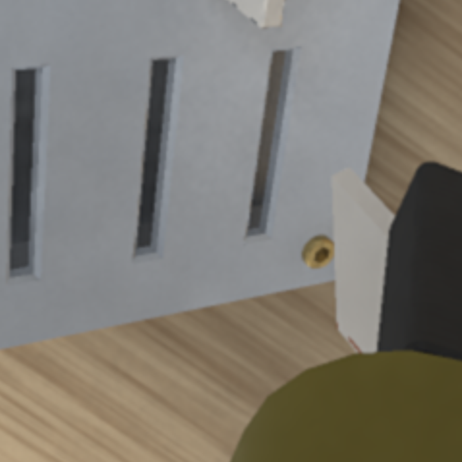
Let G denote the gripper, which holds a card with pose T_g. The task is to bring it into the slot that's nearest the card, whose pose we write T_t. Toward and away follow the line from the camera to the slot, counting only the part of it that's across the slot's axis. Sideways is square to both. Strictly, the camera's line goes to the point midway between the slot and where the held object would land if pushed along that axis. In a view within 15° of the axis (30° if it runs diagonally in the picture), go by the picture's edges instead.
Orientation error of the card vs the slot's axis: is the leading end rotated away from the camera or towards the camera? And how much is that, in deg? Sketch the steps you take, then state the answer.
If it were straight, the card would be seen about 47° from end-on
It's seen about 56° from end-on
Its back end leans 56 - 47 = 9° away from the camera, so its leading end points towards the camera
Answer: towards, 9°
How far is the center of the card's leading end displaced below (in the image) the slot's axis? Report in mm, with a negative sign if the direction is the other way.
+2.8
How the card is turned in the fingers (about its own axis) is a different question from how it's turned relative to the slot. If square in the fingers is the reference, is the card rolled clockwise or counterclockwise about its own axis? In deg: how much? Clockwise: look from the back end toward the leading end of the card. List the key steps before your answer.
Across its leading end, its midline runs from [333, 256] to [350, 247]
Square in the fingers, that would run from [334, 252] to [349, 251]
So it's rolled about 25° counterclockwise
Answer: counterclockwise, 25°
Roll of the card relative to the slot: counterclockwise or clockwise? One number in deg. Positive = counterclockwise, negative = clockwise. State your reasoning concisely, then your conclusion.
Across its leading end, its midline runs from [333, 256] to [350, 247]
Matched to the slot, that would run from [333, 253] to [350, 250]
So it's rolled about 18° counterclockwise
Answer: +18
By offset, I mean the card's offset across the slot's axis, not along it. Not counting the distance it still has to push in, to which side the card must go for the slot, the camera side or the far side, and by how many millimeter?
To the far side, 2.9 mm.
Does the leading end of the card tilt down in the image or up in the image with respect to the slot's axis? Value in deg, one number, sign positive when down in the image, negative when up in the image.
-4
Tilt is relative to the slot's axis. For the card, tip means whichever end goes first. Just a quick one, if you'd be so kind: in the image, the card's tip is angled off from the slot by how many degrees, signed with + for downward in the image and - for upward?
-4°
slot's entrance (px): [271, 148]
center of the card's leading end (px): [341, 251]
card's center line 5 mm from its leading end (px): [368, 282]
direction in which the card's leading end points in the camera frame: [-0.59, -0.63, 0.50]
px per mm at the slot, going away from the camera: 6.5
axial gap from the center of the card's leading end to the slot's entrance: 22.2 mm
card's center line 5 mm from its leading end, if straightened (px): [367, 277]
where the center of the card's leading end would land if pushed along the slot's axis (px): [240, 153]
